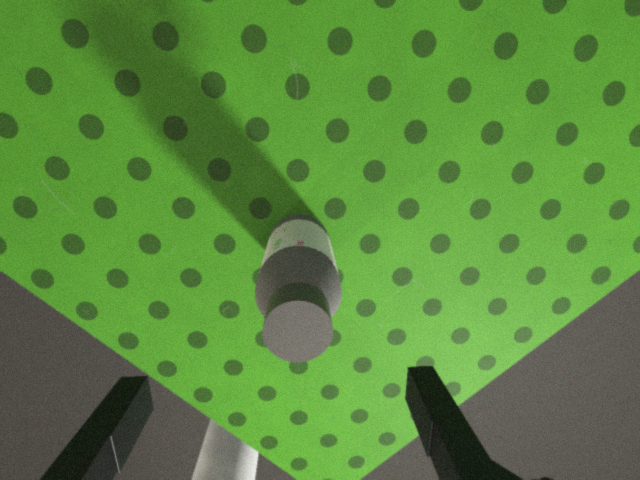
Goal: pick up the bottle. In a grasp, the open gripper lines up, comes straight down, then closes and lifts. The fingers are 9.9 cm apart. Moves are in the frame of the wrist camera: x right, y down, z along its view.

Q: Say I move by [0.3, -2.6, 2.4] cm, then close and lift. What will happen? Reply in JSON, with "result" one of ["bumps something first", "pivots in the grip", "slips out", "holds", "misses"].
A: {"result": "holds"}

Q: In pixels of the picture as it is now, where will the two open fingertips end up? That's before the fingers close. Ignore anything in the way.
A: [183, 311] and [400, 305]

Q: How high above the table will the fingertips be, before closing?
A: 8.9 cm
